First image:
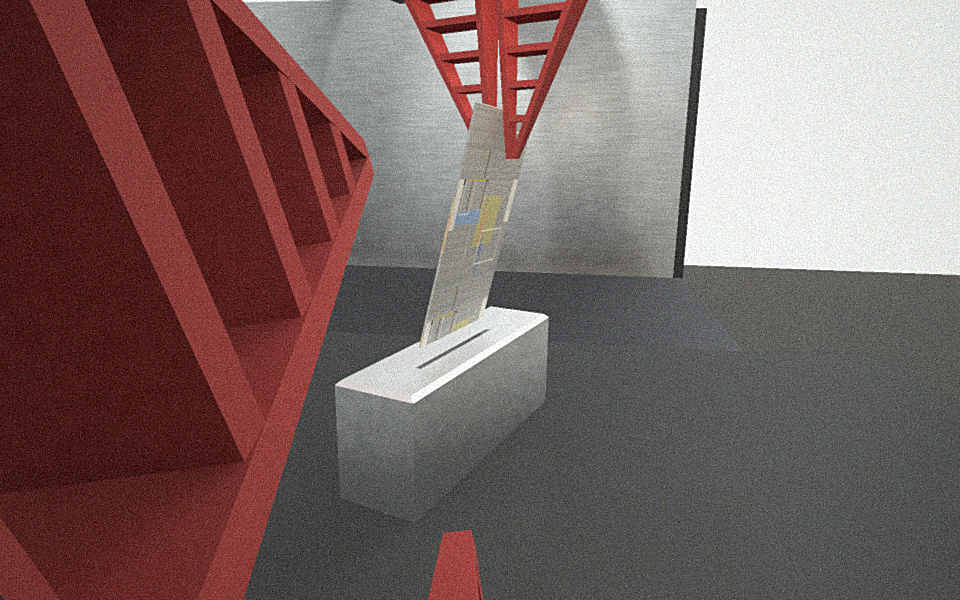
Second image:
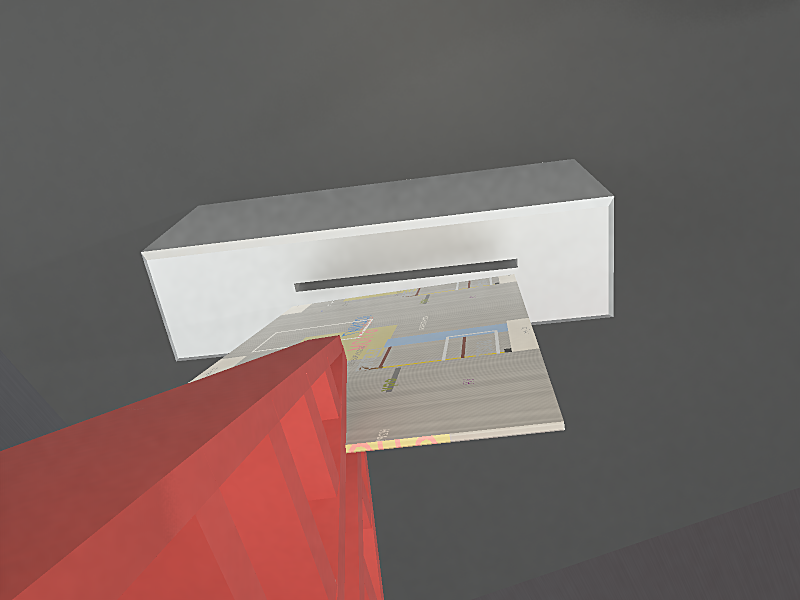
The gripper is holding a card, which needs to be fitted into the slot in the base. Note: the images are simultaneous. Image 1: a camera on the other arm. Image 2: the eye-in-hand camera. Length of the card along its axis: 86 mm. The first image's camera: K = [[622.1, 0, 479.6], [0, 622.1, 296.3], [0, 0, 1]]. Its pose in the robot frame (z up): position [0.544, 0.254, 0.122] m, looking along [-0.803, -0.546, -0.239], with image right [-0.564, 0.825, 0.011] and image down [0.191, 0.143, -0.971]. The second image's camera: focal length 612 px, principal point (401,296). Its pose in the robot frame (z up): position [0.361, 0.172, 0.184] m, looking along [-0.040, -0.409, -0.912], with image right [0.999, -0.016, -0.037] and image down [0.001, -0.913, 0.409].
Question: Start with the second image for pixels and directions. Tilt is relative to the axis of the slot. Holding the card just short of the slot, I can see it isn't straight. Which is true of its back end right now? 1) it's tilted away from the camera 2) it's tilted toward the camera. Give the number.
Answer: 2
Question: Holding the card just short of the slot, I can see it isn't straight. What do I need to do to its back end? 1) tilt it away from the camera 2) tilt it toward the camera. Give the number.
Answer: 1
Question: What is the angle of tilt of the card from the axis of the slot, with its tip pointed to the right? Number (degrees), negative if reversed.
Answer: +6
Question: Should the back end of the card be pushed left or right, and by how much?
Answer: Right, 6°
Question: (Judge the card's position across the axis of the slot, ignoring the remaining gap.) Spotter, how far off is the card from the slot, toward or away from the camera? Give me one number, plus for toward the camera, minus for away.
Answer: -1.9 mm
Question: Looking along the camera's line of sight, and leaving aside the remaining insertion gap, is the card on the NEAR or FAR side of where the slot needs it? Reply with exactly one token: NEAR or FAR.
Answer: FAR
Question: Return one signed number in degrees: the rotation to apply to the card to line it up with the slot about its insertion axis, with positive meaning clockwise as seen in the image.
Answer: 3
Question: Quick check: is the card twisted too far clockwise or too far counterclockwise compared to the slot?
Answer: counterclockwise
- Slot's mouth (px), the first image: (456,347)
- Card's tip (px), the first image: (453,331)
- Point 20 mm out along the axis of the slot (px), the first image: (456,297)
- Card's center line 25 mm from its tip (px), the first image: (468,271)
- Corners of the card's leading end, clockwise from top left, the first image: (420,346), (479,317), (481,318), (423,347)
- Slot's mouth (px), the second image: (404,275)
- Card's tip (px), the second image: (400,292)
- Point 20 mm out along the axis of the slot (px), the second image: (401,310)
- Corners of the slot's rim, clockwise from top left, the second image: (294,283), (517,258), (517,267), (296,292)
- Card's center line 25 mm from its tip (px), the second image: (385,316)
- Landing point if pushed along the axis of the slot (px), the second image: (401,282)
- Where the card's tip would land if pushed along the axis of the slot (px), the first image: (453,345)
